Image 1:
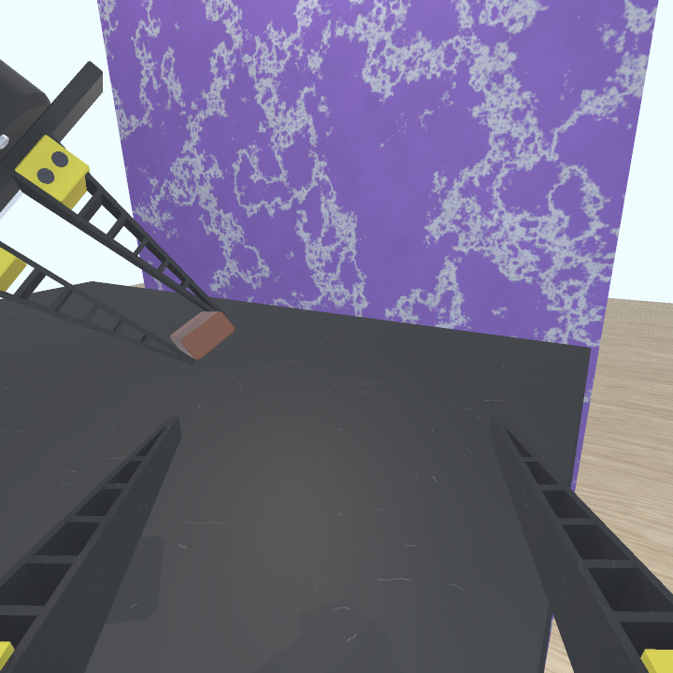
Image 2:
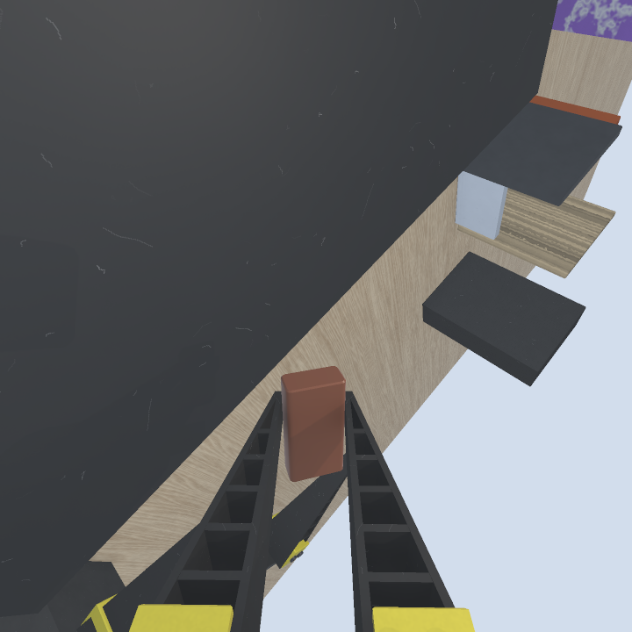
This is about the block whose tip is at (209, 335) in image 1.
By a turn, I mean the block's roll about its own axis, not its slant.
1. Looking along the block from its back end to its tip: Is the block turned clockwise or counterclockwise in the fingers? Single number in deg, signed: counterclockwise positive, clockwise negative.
18
